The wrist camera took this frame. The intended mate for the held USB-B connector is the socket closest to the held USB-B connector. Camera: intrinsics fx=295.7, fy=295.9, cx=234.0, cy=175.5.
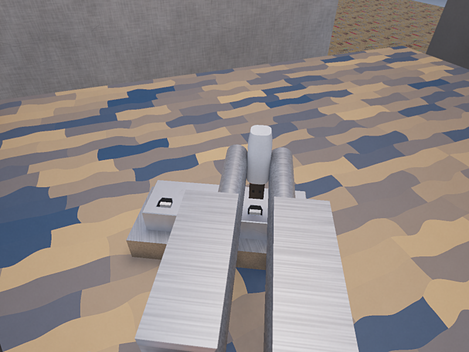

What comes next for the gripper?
It's lined up and straight, so slide it straight in.
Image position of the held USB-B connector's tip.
(256, 194)
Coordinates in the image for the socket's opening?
(255, 210)
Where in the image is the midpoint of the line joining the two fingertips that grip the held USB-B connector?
(258, 163)
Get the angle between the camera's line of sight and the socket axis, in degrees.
44 degrees
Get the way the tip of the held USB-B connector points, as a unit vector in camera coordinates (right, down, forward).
[-0.01, 0.77, 0.64]
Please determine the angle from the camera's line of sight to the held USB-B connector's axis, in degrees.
47 degrees
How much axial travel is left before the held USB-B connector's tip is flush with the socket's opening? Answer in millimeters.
12.3 mm
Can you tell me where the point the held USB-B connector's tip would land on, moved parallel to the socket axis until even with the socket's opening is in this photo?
(255, 210)
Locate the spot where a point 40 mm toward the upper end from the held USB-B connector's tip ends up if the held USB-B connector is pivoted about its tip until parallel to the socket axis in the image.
(261, 131)
